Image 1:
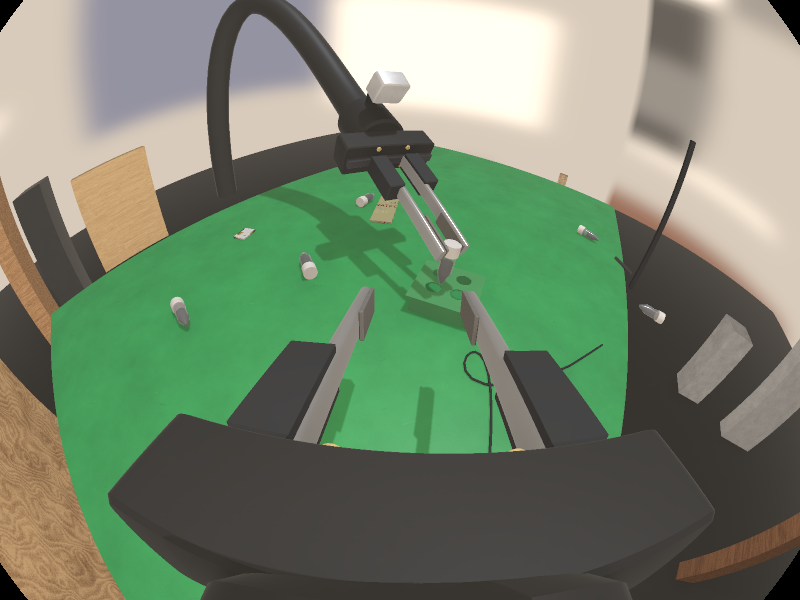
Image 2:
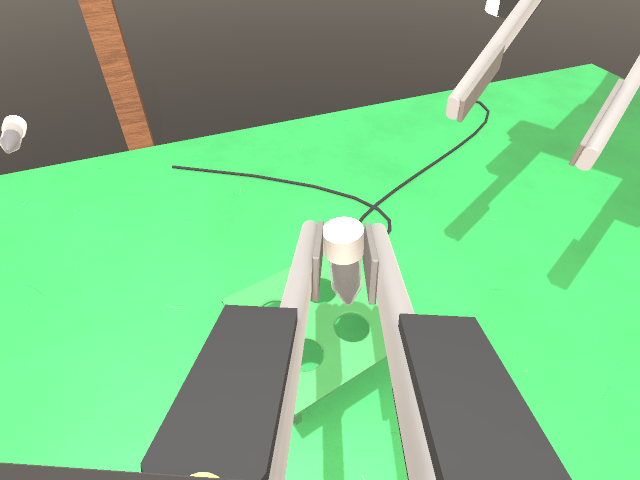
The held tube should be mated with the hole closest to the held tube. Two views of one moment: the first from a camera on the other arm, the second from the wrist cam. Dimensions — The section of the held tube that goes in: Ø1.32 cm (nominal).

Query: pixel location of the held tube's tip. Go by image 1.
(440, 283)

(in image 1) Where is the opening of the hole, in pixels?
(433, 286)

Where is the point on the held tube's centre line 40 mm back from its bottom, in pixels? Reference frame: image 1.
(452, 246)

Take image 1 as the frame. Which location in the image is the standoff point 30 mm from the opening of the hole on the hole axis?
(438, 260)

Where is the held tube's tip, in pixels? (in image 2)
(348, 302)

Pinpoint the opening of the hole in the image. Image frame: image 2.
(352, 326)

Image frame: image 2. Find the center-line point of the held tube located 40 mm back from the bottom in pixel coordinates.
(343, 235)

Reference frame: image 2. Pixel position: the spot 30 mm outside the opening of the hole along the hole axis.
(356, 281)

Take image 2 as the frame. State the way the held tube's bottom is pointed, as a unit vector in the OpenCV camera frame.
[0.11, 0.75, 0.65]

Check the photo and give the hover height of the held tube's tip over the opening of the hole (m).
0.0080 m

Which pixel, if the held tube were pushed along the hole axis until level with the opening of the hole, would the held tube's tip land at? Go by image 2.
(347, 313)

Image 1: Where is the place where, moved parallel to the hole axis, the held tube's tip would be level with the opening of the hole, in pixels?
(439, 289)

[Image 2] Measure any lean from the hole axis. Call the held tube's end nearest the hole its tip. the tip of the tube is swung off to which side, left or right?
right

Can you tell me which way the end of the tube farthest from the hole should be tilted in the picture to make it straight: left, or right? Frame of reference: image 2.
Right

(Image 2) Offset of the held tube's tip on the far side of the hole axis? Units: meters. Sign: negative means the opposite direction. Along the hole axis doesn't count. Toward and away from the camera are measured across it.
0.0063

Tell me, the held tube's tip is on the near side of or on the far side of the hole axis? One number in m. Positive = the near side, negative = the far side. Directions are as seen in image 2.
-0.0063

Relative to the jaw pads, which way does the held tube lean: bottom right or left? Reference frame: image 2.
Right

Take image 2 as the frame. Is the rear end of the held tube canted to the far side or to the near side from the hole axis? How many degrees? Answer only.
Far side, 1°

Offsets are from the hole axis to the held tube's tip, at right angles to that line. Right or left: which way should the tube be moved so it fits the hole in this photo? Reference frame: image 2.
right

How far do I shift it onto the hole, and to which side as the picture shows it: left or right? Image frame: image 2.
2.6 mm to the right

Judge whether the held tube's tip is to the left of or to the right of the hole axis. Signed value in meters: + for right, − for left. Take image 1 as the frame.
0.0060
